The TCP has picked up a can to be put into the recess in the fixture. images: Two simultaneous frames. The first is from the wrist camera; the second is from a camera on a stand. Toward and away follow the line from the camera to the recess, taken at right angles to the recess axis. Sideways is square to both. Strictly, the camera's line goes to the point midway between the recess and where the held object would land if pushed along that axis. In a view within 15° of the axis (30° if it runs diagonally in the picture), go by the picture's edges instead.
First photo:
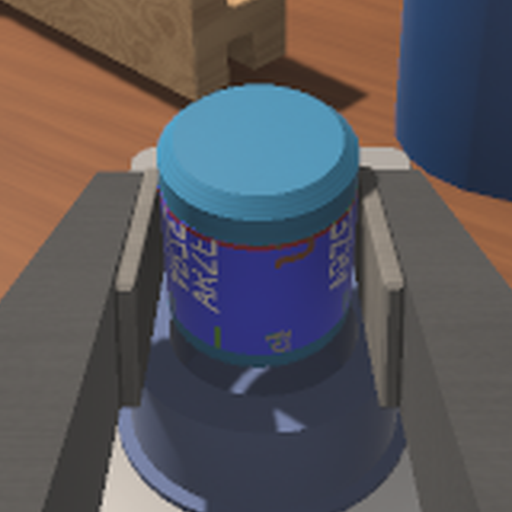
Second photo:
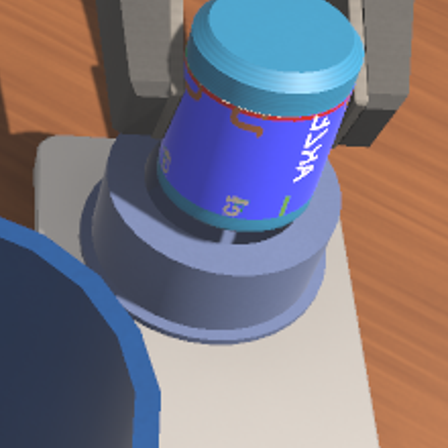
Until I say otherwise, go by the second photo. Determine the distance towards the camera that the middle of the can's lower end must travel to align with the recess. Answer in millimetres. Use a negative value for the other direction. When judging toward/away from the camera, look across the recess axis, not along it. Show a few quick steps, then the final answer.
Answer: The second photo: bottom at (231, 186), recess at (223, 182)
The first photo: bottom at (259, 304), recess at (263, 325)
Let g be the gap along the axis, d the offset away from the second photo's camera, and s the offset to the right in the second photo
s ≈ 1.4 mm
In the second photo it looks -0.2 mm out along the axis: 0.7 g + 0.71 d = -0.2
In the first photo it looks 2.8 mm out along the axis: 0.73 g - 0.64 d + 0.23 s = 2.8
Solving: g = 1.7 mm, d = -1.9 mm
=> -1.9
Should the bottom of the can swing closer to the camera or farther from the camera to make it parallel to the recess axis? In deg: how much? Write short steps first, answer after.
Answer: Bottom at (231, 186)
30 mm back along its center line: (281, 27)
If it were straight, that would be at (284, 43)
The difference has a component of 14.9 px farther from the camera
At about 4.77 px/mm, that's 14.9 / 4.77 = 3.1 mm
Its rear end leans asin(3.1 / 30) = 6° that way, so its bottom points closer to the camera
=> 6° farther
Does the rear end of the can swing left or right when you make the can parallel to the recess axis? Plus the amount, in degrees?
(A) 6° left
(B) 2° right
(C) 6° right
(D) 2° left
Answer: B
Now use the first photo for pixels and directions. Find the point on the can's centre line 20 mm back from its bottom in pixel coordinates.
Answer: (258, 198)
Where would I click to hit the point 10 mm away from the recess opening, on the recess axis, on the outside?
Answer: (263, 269)
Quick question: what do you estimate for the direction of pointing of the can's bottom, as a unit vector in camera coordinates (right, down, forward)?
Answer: [0.01, 0.77, 0.64]
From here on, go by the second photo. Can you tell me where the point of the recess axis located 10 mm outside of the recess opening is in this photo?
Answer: (239, 139)
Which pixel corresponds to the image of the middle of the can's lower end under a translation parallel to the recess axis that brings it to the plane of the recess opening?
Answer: (228, 193)
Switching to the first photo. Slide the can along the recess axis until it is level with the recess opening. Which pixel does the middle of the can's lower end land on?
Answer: (259, 314)
